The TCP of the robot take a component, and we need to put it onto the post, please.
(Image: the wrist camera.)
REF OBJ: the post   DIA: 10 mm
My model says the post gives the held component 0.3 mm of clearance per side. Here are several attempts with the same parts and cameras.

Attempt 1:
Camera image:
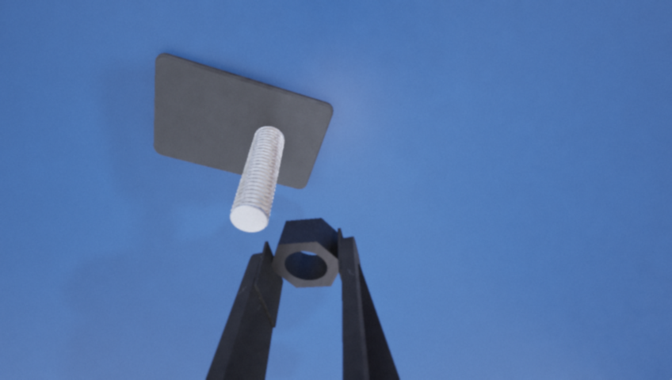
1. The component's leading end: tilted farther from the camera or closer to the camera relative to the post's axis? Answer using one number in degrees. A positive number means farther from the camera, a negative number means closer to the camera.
1

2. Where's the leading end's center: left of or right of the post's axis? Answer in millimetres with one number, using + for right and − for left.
16.6

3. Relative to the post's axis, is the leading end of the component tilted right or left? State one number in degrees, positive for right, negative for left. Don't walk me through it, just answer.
6

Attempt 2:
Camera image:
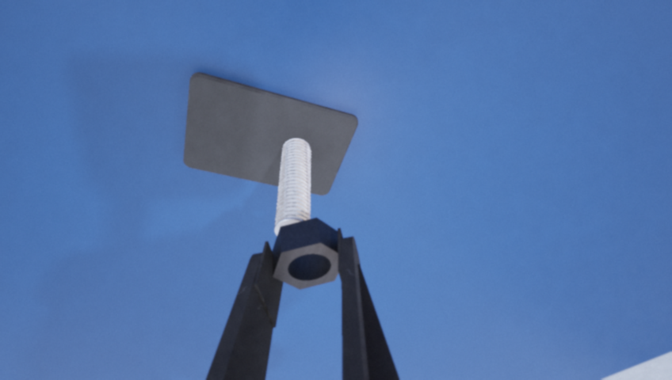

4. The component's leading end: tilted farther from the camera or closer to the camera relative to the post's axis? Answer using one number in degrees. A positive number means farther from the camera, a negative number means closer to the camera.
1

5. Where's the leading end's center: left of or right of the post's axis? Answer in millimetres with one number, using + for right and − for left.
3.9

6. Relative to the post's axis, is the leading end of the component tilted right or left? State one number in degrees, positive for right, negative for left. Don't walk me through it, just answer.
-6

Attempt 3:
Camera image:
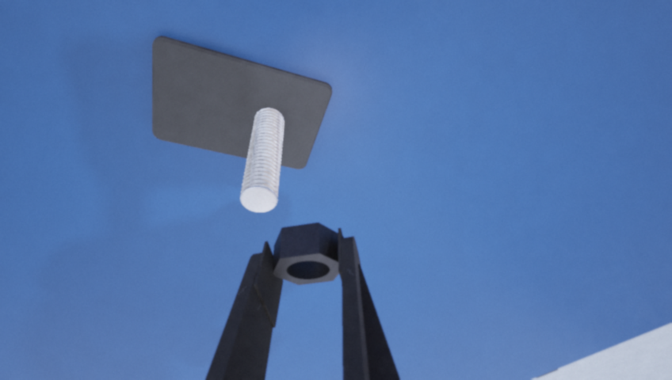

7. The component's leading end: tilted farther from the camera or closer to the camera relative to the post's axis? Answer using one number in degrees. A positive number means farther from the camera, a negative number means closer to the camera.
-9

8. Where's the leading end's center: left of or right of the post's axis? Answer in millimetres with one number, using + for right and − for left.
13.4

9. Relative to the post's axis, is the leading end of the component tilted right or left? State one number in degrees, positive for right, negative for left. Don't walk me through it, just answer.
-1

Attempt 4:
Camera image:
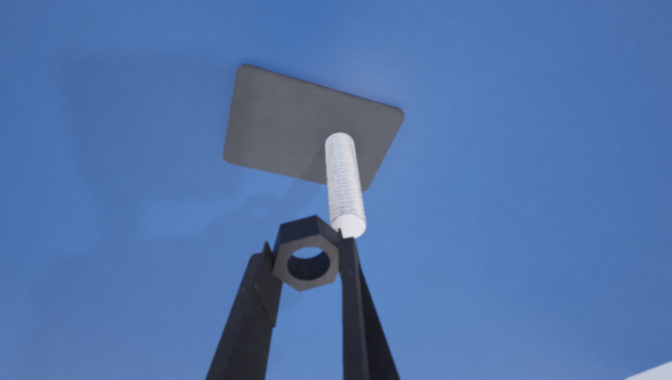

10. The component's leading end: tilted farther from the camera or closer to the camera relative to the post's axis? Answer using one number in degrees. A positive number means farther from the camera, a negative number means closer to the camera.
12

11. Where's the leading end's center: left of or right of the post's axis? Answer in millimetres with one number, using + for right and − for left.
-11.0

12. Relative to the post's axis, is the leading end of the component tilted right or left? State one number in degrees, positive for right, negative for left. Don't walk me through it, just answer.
-6

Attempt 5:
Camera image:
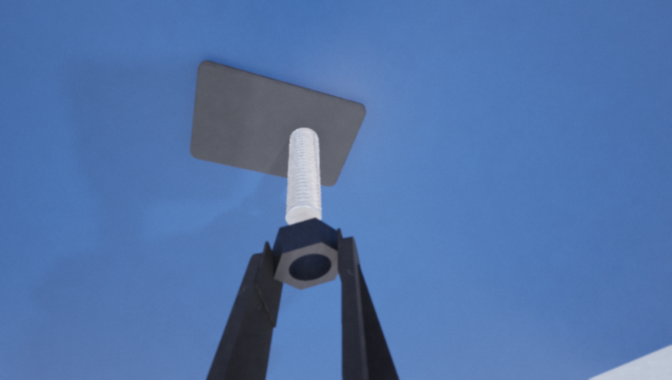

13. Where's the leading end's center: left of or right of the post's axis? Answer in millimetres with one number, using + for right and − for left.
0.5

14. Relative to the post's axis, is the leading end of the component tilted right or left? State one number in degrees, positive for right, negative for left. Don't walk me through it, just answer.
-8

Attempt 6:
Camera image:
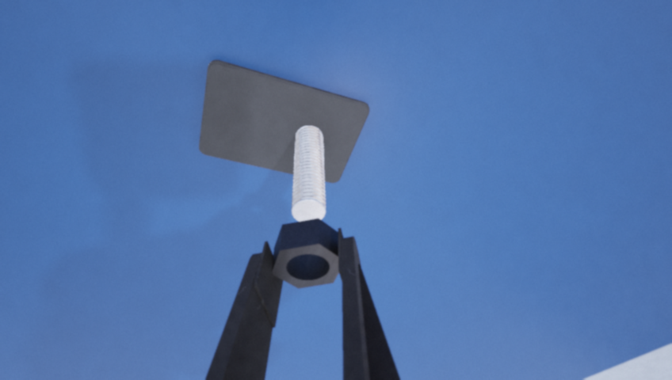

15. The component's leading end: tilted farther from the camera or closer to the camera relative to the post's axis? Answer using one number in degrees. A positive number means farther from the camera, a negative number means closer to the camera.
0

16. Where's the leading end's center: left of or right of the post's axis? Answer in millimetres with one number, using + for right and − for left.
0.0

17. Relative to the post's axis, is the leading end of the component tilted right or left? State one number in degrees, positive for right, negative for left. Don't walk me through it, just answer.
0

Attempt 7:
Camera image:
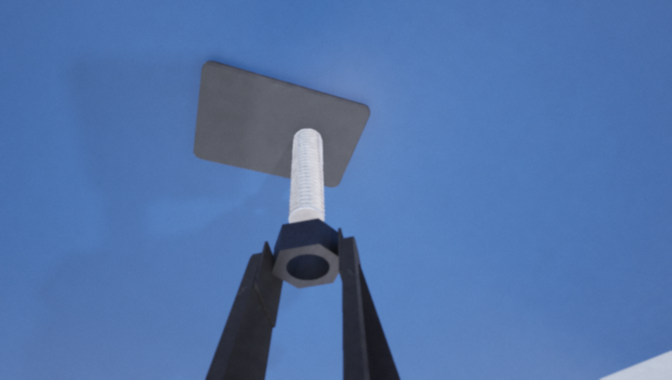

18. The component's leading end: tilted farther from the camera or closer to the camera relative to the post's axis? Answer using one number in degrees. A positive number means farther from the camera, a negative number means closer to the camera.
0

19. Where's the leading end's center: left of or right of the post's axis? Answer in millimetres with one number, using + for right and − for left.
0.5

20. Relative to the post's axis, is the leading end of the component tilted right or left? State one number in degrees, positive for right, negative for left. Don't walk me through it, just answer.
0
